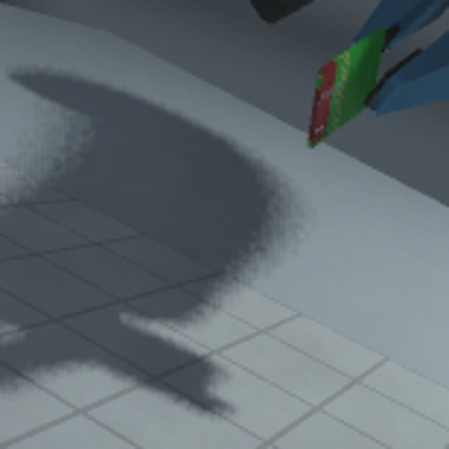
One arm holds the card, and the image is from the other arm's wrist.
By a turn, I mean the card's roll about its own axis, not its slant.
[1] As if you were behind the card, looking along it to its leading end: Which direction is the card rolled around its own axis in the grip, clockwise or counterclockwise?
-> Clockwise
